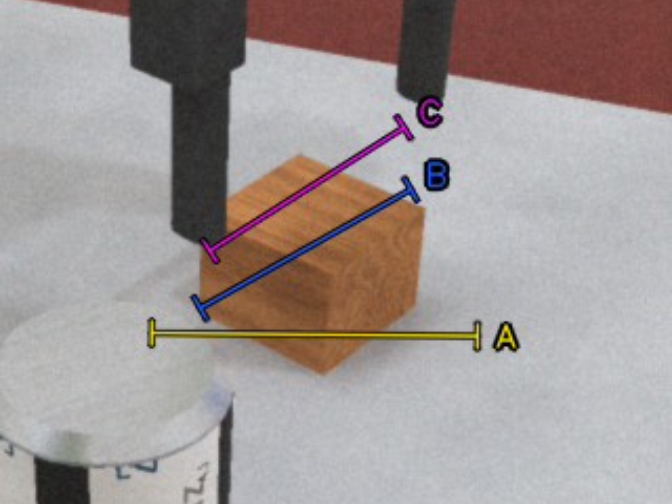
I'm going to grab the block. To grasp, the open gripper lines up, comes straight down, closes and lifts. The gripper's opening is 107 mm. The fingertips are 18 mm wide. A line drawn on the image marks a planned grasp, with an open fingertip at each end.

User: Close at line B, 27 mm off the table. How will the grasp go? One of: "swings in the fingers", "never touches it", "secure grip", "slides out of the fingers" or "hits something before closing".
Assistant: secure grip
